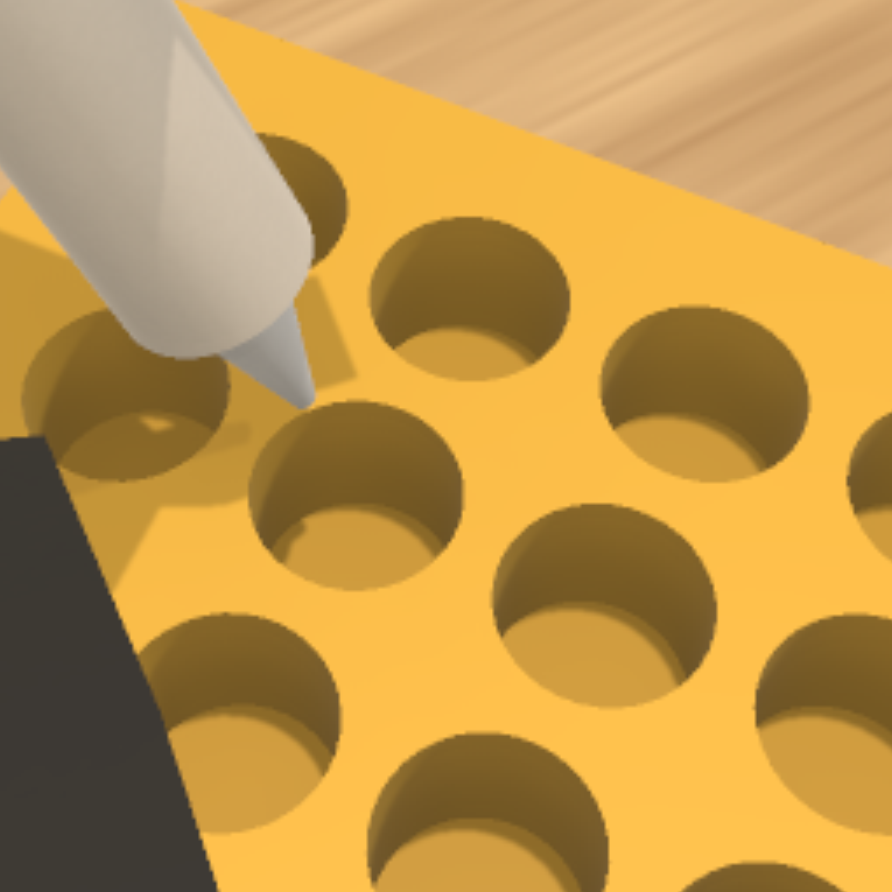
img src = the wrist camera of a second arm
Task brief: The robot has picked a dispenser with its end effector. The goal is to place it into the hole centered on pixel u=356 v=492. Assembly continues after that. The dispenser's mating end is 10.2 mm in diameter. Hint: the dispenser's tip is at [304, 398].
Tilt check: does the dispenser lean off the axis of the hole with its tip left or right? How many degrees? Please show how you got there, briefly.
Tip at [304, 398]
30 mm back along its center line: [149, 175]
If it were straight, that would be at [291, 170]
The difference has a component of 143.8 px left
At about 14.08 px/mm, that's 143.8 / 14.08 = 10.2 mm
Its back end leans asin(10.2 / 30) = 20° that way, so its tip points right
So: 20 deg right

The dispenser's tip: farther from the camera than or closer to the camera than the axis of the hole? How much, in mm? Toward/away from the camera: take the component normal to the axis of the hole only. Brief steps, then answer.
Tip at [304, 398], hole at [356, 492]
Gap along the axis ≈ 3.0 mm
Pushed straight in, it lands at [305, 417]
Its miss has a component of 77.1 px farther from the camera
Scale that way ≈ 10.48 px/mm
Offset = 77.1 / 10.48 = 7.4 mm
So: 7.4 mm farther

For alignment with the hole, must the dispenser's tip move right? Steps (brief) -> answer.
Tip at [304, 398], hole at [356, 492]
Gap along the axis ≈ 3.0 mm
Pushed straight in, it lands at [305, 417]
Its miss has a component of 47.8 px left
Scale that way ≈ 12.11 px/mm
Offset = 47.8 / 12.11 = 3.9 mm
So: yes

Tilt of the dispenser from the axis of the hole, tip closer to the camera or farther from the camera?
closer
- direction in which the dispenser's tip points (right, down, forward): [0.35, 0.60, 0.72]
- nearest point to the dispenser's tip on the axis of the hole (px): [355, 474]
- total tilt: 20 deg
